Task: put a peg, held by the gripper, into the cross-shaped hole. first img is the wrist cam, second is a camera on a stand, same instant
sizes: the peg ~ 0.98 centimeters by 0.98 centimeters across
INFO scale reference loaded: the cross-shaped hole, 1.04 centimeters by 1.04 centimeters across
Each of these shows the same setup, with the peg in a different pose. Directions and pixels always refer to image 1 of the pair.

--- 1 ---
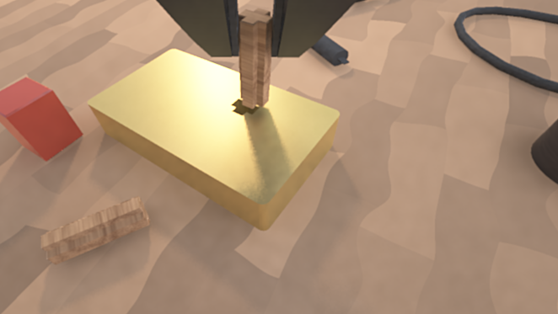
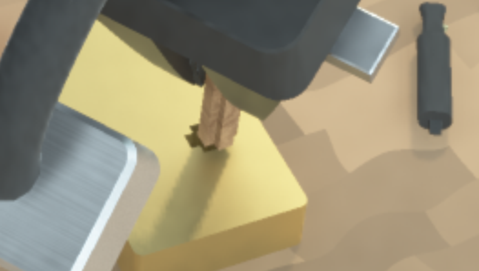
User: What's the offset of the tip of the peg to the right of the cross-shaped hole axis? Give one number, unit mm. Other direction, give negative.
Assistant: 3.7

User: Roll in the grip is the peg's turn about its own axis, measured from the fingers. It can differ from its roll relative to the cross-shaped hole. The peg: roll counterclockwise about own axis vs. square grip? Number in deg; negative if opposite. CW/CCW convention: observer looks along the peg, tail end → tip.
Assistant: -31

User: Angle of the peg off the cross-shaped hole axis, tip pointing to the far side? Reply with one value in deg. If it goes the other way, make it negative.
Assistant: 2

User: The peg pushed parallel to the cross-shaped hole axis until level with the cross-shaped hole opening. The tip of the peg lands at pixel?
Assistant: (254, 106)

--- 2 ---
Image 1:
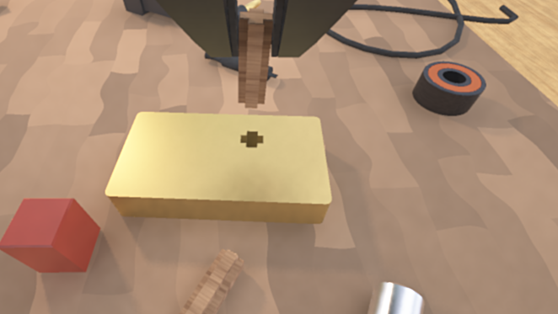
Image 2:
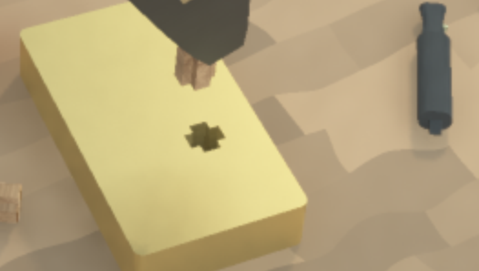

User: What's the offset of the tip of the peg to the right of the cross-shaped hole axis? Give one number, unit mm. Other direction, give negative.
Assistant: -0.4

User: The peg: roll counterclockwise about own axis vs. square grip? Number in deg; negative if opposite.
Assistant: 0

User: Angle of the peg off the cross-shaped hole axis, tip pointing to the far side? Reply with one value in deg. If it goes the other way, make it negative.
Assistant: 0

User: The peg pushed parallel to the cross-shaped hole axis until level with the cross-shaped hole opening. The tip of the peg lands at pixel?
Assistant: (251, 146)

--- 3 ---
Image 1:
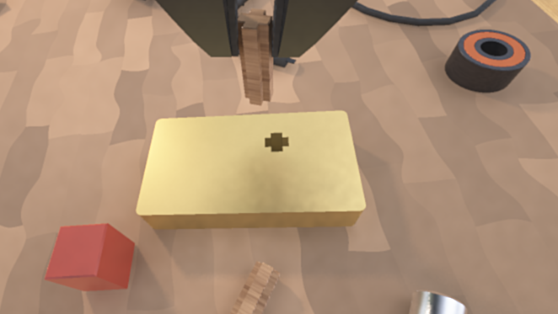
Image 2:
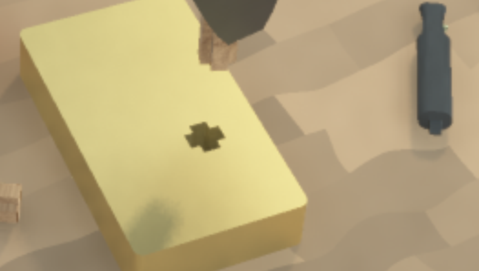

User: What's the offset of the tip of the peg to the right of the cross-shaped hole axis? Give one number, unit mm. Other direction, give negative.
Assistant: -6.4

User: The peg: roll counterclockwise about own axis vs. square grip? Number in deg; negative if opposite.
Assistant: -16

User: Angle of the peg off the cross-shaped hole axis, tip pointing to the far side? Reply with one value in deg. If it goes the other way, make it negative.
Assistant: 0

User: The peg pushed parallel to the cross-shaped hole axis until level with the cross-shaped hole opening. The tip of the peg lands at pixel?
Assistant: (261, 134)

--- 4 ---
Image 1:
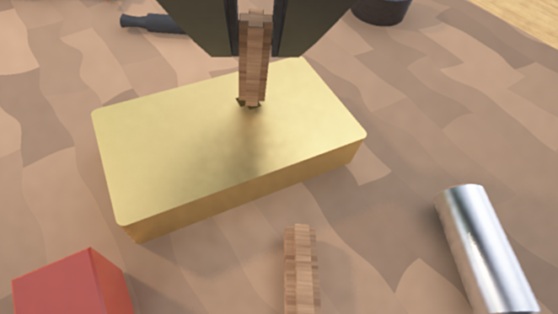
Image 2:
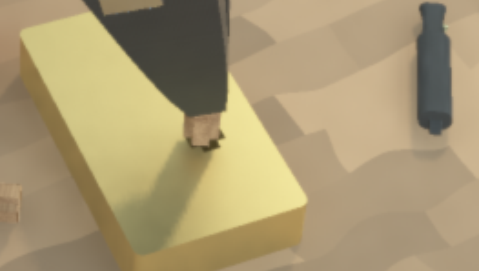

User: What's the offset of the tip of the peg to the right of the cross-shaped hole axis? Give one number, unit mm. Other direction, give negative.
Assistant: 0.6

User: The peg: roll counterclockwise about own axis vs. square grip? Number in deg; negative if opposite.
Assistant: -1

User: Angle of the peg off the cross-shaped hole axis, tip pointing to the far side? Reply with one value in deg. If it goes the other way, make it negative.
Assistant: 0

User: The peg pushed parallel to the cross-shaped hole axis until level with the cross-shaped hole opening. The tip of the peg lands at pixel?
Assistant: (251, 101)

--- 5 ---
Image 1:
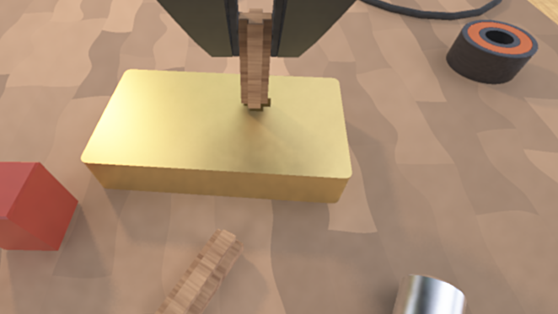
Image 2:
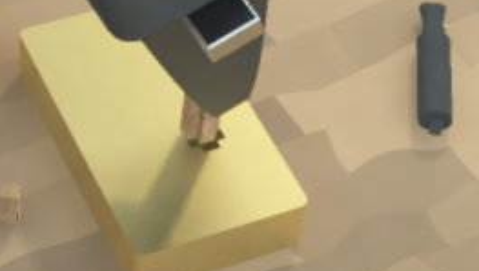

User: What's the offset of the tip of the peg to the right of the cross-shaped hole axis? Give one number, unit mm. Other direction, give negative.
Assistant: -1.1

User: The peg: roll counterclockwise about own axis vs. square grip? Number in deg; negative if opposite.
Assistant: 0

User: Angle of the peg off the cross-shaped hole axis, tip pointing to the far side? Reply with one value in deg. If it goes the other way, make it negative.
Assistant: -2

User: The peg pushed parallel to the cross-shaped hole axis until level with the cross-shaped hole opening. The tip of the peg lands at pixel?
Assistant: (254, 104)
